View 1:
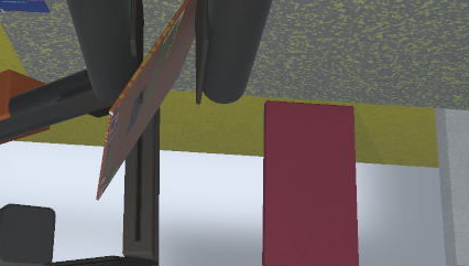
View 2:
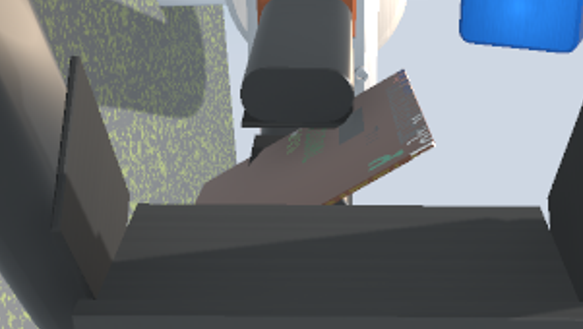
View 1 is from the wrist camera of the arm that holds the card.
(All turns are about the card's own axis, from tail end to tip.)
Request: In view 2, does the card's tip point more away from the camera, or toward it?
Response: Toward
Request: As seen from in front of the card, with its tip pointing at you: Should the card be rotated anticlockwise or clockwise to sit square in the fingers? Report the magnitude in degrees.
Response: Clockwise, 30°
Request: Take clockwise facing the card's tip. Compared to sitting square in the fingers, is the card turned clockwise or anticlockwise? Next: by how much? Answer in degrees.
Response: Anticlockwise, 30°
